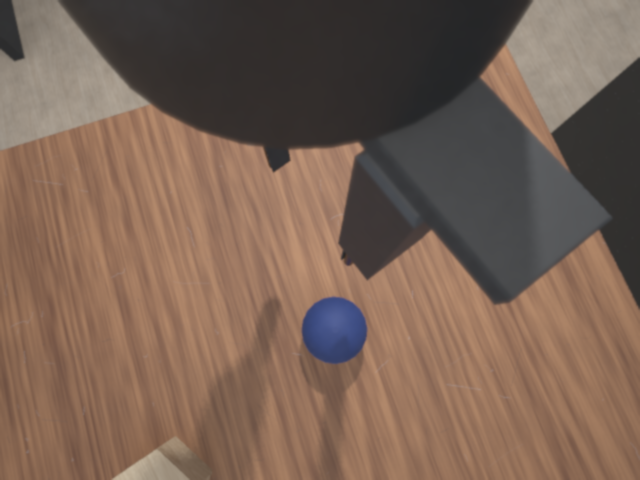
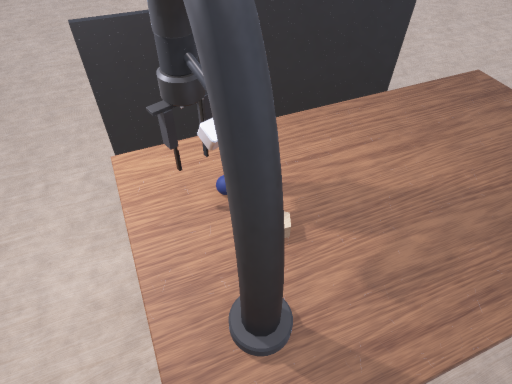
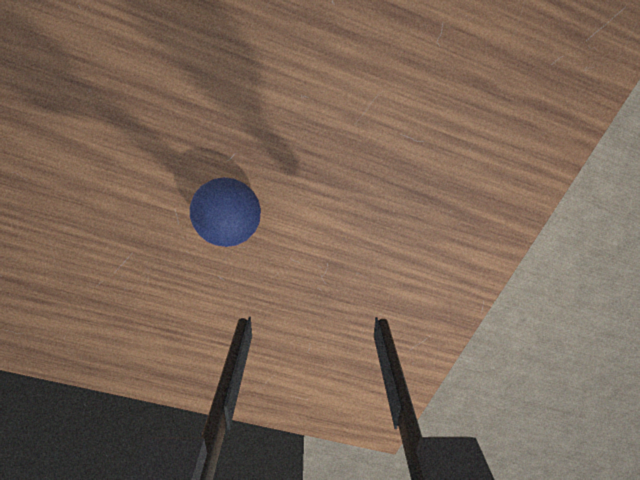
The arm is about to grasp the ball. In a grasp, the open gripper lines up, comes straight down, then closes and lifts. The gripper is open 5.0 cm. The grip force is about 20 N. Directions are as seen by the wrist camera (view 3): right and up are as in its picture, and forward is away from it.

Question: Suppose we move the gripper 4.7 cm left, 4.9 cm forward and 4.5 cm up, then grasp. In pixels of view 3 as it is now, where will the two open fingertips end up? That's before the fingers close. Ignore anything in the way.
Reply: [182, 221] and [274, 221]

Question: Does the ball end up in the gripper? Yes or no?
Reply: Yes

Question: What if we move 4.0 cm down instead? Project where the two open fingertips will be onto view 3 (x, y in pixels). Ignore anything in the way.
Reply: [251, 425] and [373, 425]

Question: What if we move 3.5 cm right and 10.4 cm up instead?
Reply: [336, 69] and [458, 71]
